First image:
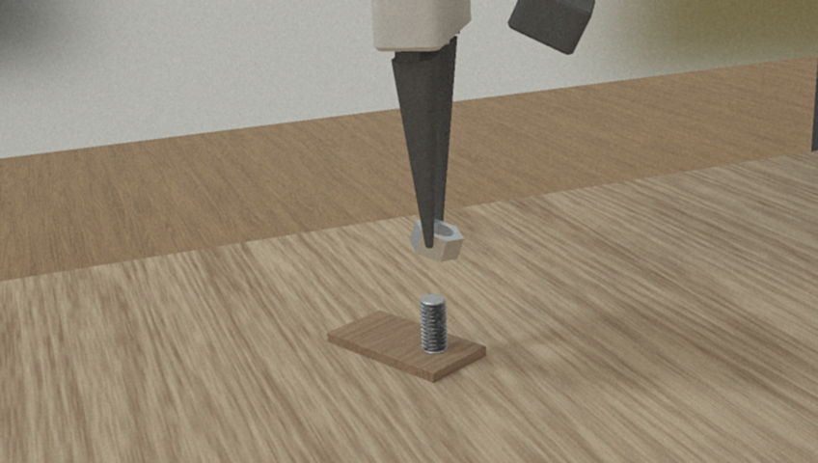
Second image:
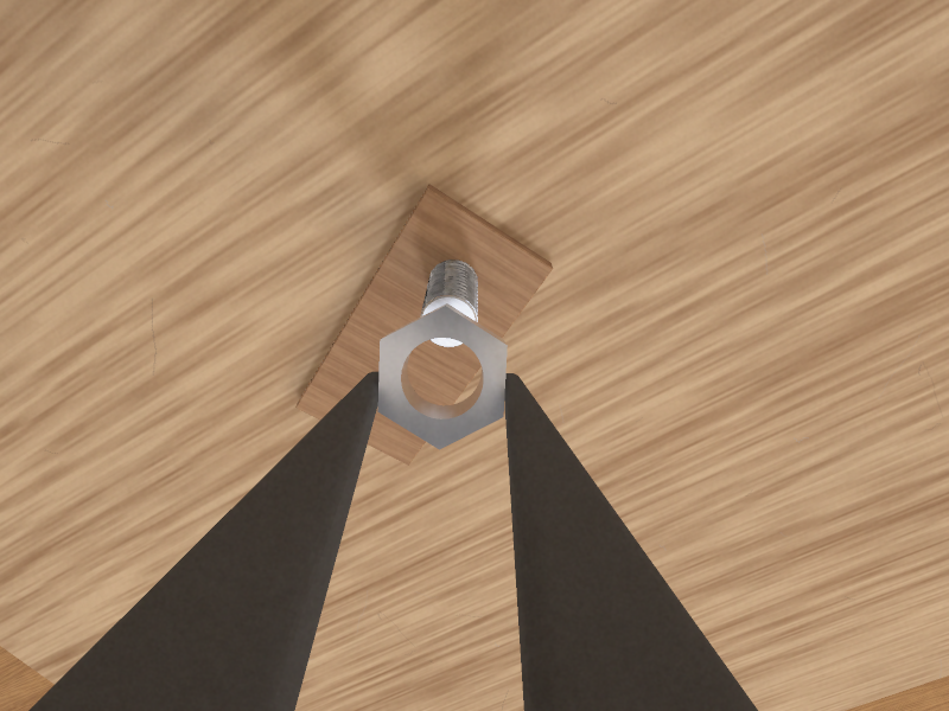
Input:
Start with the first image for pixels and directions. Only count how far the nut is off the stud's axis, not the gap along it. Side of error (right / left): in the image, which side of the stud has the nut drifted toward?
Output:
Right
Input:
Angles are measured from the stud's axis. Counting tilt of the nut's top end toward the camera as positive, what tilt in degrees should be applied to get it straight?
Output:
-5°
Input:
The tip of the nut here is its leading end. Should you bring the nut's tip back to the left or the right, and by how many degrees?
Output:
The right, 19°
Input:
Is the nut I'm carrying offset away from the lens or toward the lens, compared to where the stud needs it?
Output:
It's offset toward the lens.
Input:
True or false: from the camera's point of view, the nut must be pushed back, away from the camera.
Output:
True
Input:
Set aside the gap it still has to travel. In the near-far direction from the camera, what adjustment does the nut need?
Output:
Move it farther from the camera.
